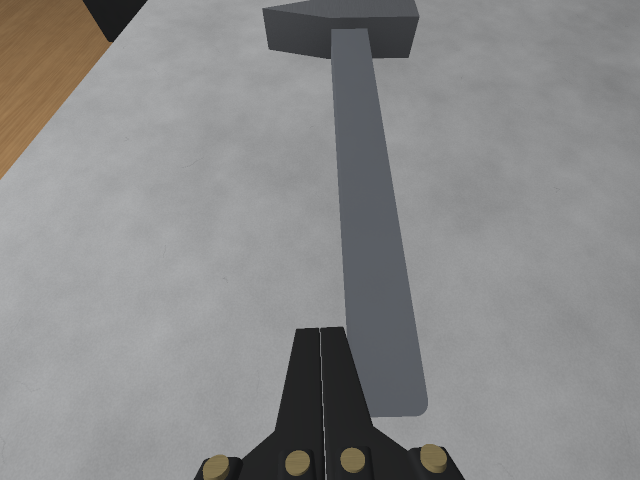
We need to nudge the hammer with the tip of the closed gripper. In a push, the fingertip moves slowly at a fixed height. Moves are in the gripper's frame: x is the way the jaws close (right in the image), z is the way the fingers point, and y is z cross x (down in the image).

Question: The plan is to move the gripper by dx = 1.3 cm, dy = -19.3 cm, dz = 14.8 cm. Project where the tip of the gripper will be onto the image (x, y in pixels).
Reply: [324, 13]

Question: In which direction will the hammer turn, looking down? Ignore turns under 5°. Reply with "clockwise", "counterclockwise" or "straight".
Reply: clockwise

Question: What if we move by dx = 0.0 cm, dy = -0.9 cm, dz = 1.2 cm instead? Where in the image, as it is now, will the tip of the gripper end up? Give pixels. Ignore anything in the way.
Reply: [319, 316]

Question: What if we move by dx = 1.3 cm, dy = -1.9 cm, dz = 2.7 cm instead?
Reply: [345, 279]
